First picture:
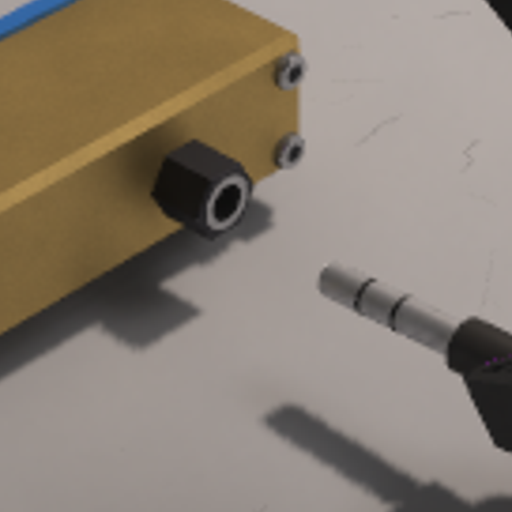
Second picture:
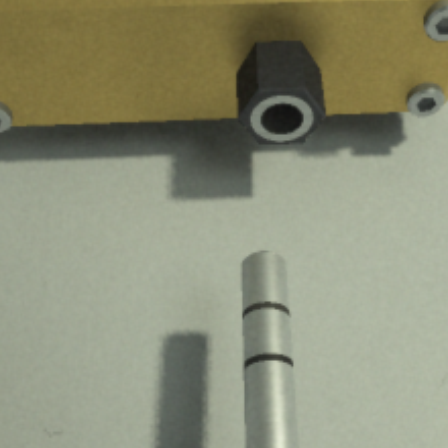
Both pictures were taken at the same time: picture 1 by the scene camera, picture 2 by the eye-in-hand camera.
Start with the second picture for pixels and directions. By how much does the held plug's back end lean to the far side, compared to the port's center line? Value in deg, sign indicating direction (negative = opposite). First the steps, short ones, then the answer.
Tip at [263, 259]
20 mm back along its center line: [269, 390]
If it were straight, that would be at [269, 393]
The difference has a component of 2.8 px to the near side
At about 2.91 px/mm, that's 2.8 / 2.91 = 1.0 mm
Its back end leans asin(1.0 / 20) = 3° that way, so its tip points to the far side
Answer: -3
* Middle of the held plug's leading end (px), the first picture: [327, 276]
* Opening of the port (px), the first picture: [226, 202]
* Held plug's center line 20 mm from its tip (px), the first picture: [418, 321]
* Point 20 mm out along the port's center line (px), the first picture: [312, 249]
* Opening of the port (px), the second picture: [281, 119]
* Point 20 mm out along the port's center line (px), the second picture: [288, 218]
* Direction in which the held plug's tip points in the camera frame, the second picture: [-0.06, -0.84, 0.55]
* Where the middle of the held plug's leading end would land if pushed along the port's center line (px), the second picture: [257, 120]
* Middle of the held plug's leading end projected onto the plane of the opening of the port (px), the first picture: [210, 212]
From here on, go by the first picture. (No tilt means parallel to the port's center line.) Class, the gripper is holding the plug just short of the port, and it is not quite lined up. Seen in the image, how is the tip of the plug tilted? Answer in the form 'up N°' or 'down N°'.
down 2°
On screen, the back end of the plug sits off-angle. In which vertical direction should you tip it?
Down
